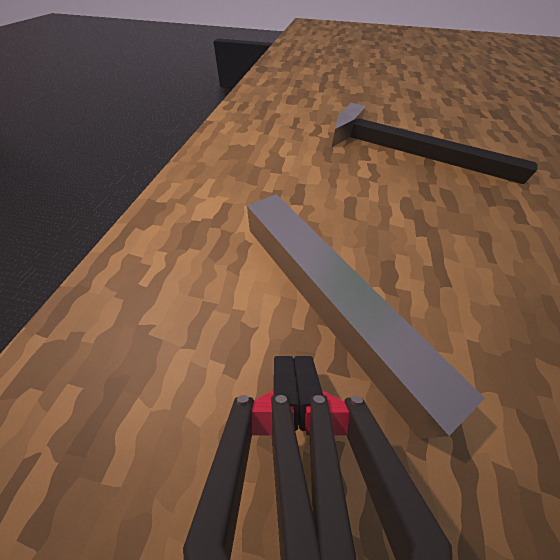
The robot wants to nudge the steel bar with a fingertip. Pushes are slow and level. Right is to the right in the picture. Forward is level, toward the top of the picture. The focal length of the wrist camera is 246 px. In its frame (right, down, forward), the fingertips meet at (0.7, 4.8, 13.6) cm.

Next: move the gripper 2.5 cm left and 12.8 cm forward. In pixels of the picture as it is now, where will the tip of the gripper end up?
(259, 212)

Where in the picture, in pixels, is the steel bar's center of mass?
(332, 289)

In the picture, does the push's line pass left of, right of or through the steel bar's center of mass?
Left of it

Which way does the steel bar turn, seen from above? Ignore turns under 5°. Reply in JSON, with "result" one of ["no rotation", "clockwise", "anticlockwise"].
{"result": "clockwise"}
